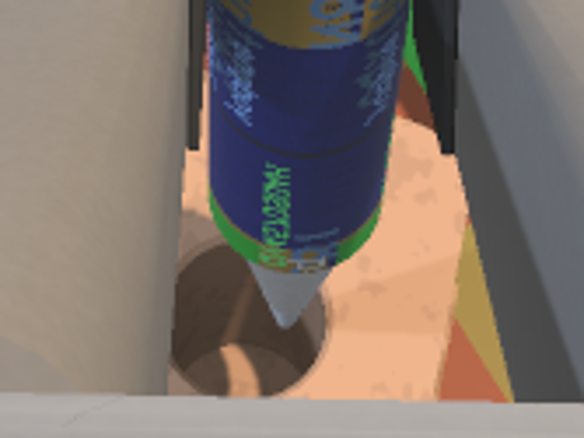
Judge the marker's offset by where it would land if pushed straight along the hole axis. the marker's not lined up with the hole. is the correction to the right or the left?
to the left
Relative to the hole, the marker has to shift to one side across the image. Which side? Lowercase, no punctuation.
left
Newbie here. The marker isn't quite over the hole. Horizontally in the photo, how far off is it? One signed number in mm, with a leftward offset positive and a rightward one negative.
-4.8 mm
